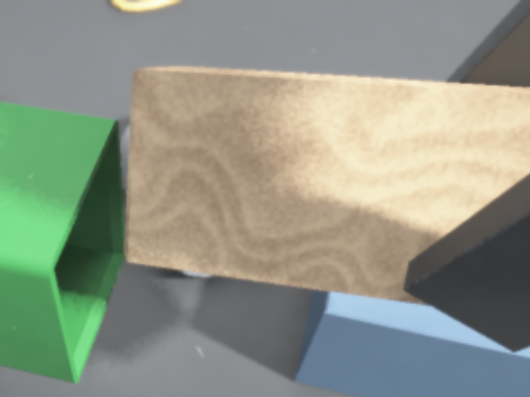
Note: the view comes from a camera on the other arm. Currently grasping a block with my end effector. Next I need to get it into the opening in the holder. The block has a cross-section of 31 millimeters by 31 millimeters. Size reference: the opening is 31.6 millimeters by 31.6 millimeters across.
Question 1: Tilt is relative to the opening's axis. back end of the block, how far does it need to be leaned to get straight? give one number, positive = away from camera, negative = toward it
+3°
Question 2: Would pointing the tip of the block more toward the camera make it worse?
No
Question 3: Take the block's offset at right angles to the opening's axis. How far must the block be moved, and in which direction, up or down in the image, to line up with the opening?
21 mm down
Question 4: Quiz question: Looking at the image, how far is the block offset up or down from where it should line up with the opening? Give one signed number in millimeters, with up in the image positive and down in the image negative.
+21 mm
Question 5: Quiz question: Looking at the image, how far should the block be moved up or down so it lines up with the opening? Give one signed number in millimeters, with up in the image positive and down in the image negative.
-21 mm
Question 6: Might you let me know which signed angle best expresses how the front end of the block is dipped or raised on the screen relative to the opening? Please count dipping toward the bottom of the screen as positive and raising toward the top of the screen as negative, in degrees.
+3°
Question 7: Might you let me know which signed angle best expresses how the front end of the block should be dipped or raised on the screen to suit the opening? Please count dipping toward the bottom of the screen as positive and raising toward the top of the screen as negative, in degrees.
-3°
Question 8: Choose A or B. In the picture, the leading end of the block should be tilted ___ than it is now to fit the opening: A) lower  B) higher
B
